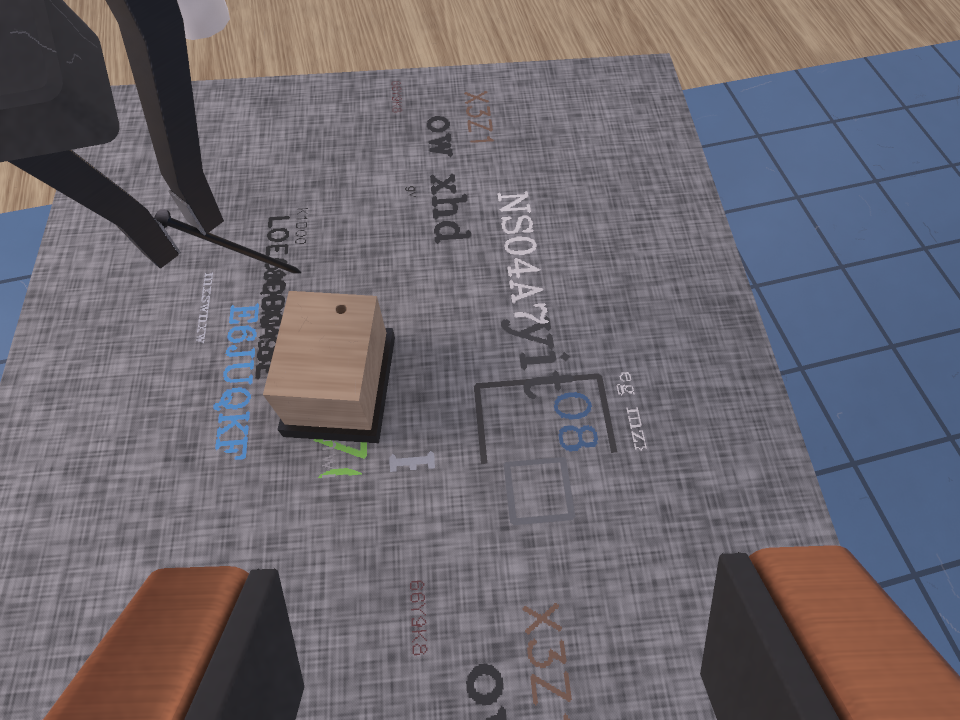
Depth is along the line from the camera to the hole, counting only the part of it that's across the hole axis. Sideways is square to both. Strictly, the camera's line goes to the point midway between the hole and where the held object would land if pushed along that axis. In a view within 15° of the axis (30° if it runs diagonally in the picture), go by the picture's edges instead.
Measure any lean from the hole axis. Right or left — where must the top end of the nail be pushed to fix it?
It must be pushed to the right.
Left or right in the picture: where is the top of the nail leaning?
Left
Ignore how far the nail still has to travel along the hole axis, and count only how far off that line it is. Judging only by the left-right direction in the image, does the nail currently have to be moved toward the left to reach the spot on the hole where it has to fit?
No
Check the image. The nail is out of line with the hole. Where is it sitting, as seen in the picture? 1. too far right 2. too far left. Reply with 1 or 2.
2
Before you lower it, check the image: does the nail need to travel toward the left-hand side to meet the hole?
No
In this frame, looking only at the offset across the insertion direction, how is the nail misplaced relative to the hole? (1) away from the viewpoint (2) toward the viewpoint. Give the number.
1
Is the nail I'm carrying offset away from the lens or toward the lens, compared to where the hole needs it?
It's offset away from the lens.
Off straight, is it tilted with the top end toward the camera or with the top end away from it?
Top toward
